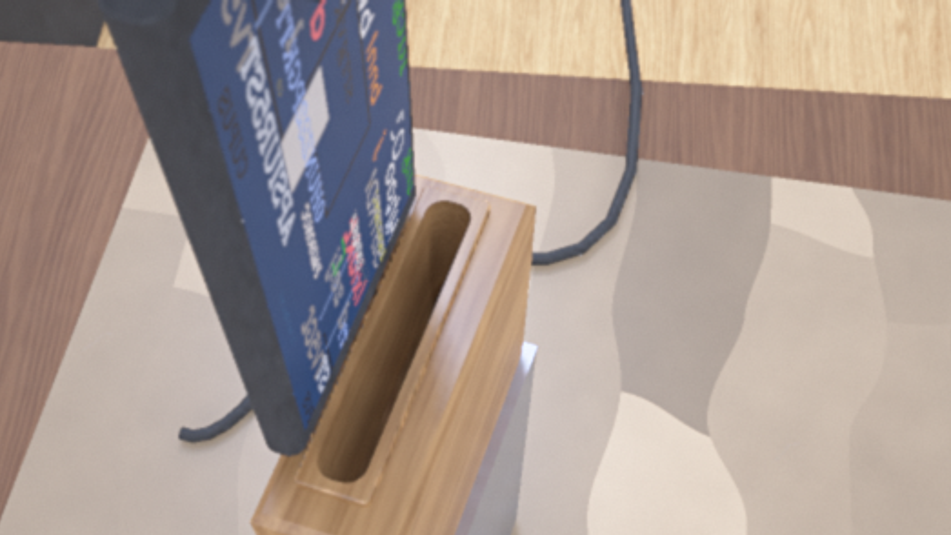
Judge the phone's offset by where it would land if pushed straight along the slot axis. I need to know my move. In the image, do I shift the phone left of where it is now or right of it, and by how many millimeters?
Right of it, 10 mm

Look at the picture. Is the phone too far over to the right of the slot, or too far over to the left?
left

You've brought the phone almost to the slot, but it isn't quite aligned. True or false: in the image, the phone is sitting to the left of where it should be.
True

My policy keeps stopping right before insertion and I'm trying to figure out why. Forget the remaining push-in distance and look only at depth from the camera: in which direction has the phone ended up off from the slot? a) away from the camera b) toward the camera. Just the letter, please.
a

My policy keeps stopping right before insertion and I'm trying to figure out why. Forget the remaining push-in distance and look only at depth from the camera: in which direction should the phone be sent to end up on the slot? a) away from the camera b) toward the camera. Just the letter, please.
b
